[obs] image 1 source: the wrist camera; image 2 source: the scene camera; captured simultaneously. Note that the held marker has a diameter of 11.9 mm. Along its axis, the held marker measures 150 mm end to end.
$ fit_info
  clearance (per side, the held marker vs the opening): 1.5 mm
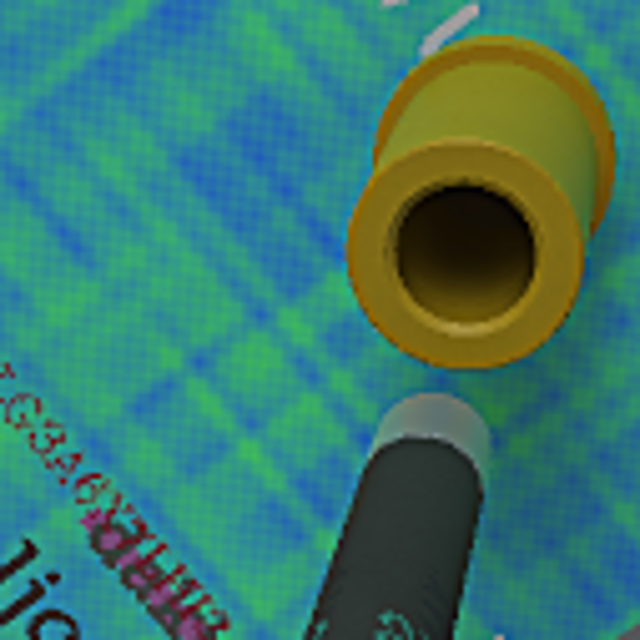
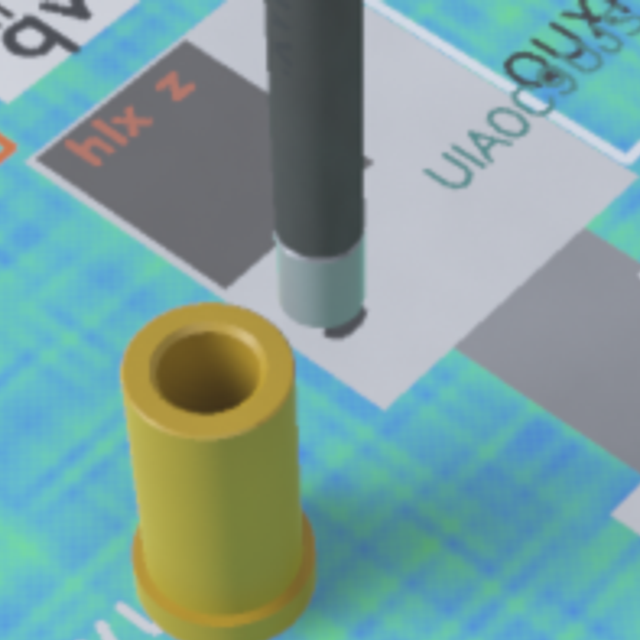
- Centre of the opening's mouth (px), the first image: (464, 257)
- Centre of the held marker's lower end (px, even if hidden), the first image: (434, 446)
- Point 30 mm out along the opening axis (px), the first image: (439, 335)
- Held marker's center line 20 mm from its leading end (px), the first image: (415, 511)
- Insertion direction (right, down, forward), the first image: [0.01, -0.36, 0.93]
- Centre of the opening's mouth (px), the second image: (208, 368)
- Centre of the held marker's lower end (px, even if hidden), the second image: (321, 299)
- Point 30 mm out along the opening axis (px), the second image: (195, 222)
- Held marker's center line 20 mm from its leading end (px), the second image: (319, 197)
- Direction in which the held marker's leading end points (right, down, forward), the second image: [-0.01, 0.50, 0.87]
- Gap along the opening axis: 0.0136 m
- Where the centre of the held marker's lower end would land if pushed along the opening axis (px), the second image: (323, 363)
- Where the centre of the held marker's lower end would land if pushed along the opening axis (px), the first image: (445, 406)
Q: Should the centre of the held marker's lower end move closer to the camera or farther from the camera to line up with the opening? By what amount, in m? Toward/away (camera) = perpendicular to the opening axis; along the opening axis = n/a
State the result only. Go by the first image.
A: 0.0161 m closer
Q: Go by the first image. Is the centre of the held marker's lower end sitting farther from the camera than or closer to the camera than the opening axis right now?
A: Farther
